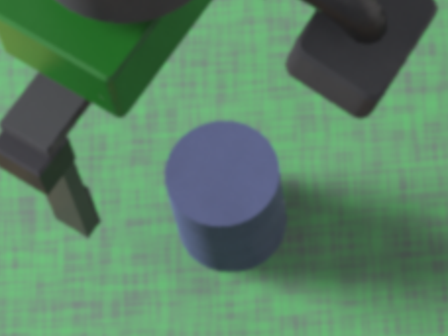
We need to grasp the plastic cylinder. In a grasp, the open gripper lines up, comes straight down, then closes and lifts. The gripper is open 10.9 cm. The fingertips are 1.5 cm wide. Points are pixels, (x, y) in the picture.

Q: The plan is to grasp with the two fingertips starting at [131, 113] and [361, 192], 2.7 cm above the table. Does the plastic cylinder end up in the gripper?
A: No.
